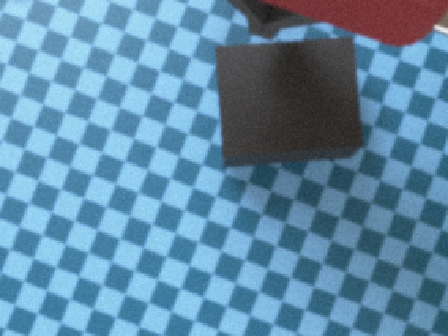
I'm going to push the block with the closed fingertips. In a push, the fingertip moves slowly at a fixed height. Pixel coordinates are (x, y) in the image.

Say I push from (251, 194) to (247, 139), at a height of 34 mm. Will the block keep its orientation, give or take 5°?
No.
